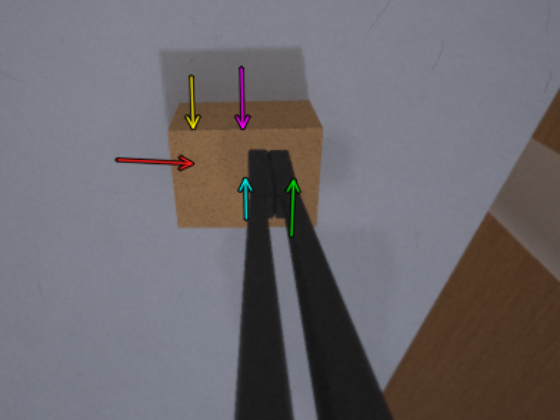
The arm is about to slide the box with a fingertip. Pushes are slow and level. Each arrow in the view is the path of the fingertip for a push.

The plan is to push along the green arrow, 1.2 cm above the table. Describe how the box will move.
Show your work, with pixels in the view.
The push goes from [291, 236] to [293, 180].
In the view, it goes mostly up.
The center of mass is at [245, 162]. Projected to the push's height, it's at [244, 156].
The push's line passes right of the center of mass.
Pushing up, right of the center of mass, turns it counterclockwise.
Answer: It slides, and turns counterclockwise by about 15° (seen from above).
